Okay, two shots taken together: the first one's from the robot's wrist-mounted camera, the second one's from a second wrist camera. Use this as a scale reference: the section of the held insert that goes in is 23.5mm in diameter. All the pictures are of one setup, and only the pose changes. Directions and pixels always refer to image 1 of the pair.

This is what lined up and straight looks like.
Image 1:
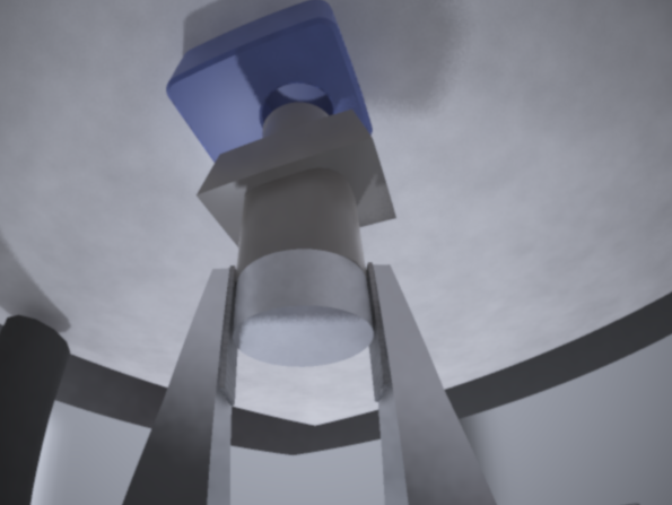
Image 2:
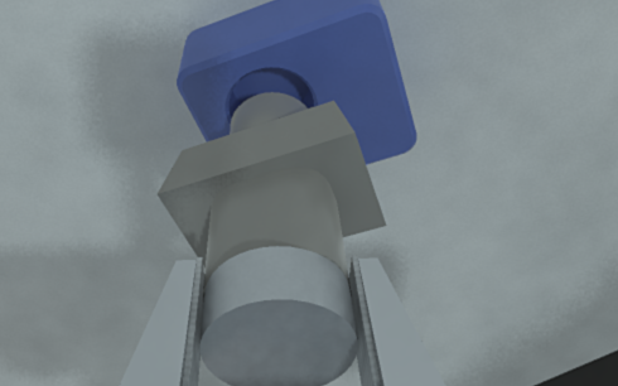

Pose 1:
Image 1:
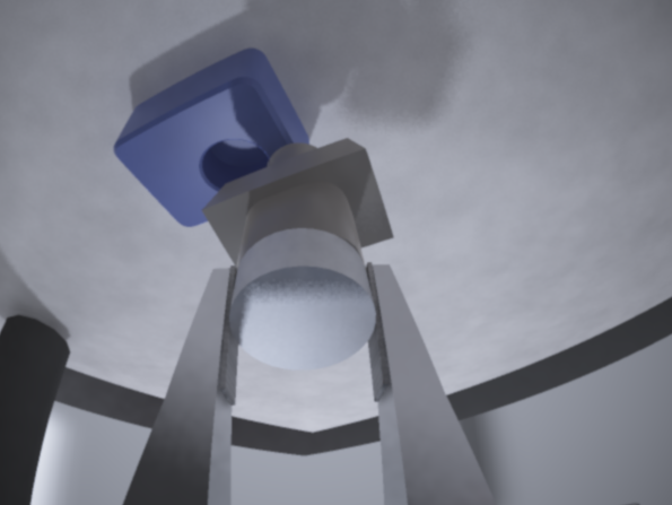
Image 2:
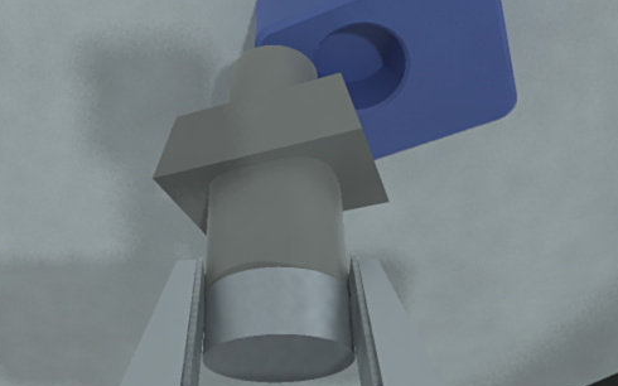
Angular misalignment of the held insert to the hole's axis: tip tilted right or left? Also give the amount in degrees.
2 deg right

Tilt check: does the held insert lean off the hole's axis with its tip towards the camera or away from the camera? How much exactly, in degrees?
17 deg away
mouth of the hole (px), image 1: (235, 169)
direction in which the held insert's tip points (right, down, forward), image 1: [-0.02, -0.61, 0.79]

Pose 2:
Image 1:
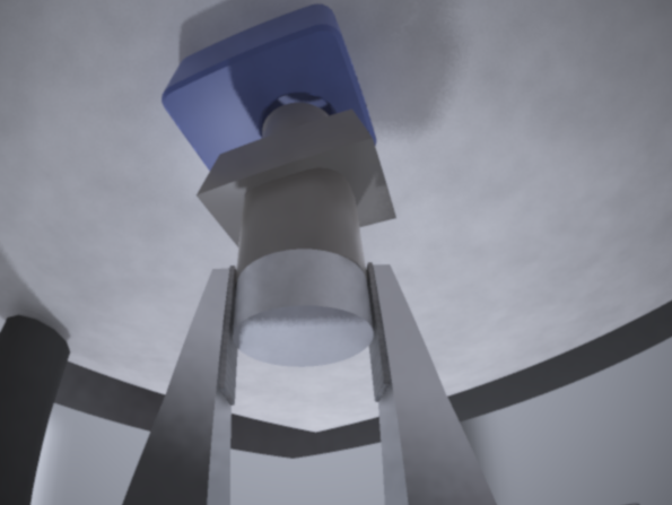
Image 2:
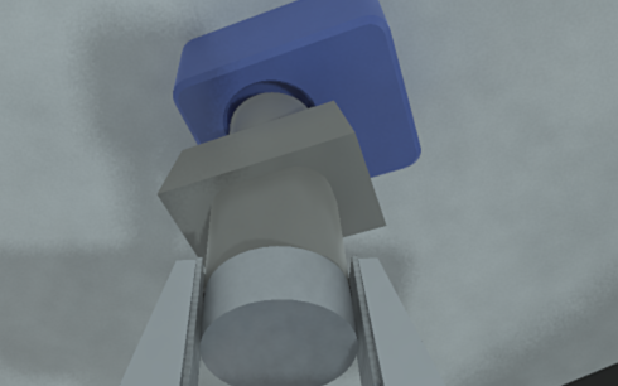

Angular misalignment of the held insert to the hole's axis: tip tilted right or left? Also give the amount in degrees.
0 deg

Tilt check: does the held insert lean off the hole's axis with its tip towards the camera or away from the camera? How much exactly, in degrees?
0 deg
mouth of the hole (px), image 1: (299, 127)
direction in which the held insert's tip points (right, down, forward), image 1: [-0.02, -0.81, 0.59]

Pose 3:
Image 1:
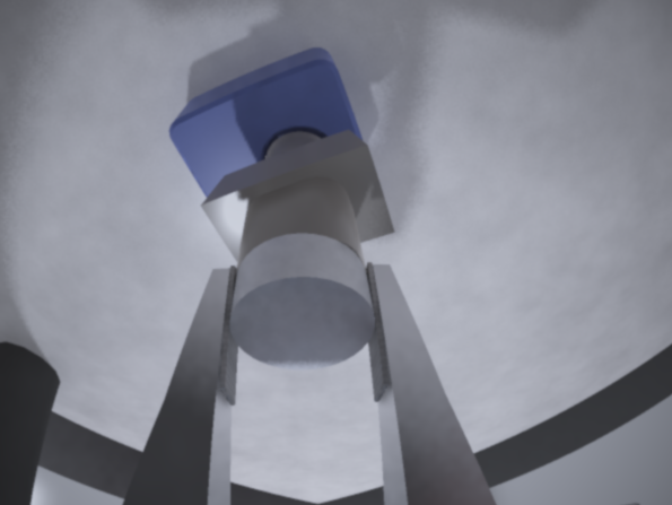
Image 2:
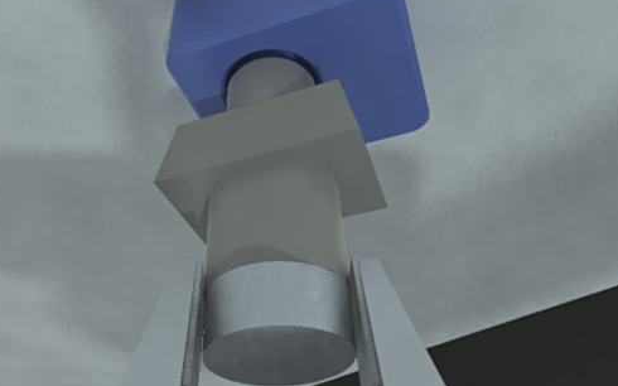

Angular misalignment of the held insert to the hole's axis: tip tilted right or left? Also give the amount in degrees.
0 deg

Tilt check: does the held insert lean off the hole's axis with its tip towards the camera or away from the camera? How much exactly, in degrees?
0 deg
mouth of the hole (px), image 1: (299, 161)
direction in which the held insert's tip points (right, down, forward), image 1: [-0.02, -0.67, 0.74]

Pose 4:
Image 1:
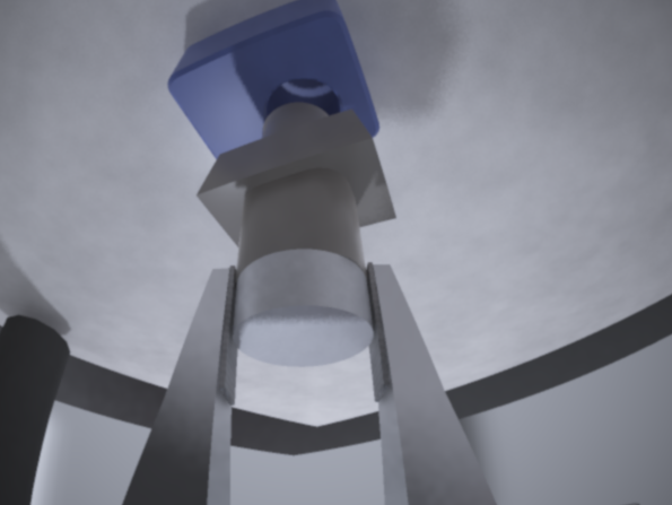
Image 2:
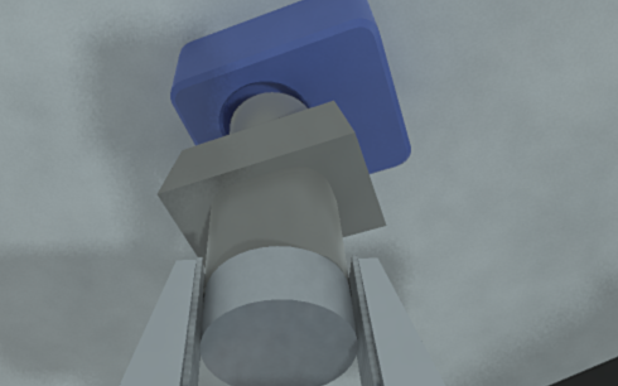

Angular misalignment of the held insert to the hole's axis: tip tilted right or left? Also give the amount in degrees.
0 deg

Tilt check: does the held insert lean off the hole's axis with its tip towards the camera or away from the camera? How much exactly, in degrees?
0 deg
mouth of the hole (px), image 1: (303, 112)
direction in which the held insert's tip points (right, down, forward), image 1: [-0.02, -0.81, 0.59]

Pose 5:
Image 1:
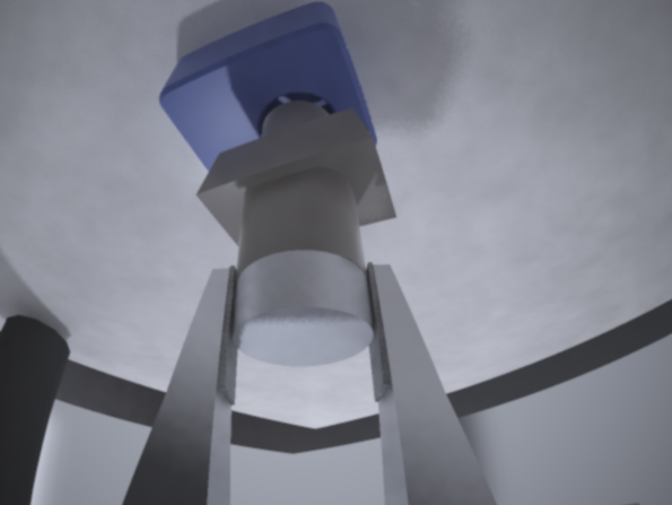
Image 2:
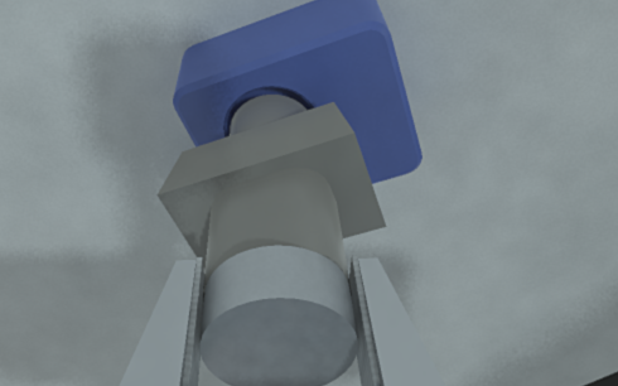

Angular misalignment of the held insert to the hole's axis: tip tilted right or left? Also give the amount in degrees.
0 deg

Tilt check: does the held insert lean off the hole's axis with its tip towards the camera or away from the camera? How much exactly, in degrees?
0 deg
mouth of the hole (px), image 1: (298, 127)
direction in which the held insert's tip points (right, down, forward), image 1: [-0.02, -0.82, 0.58]
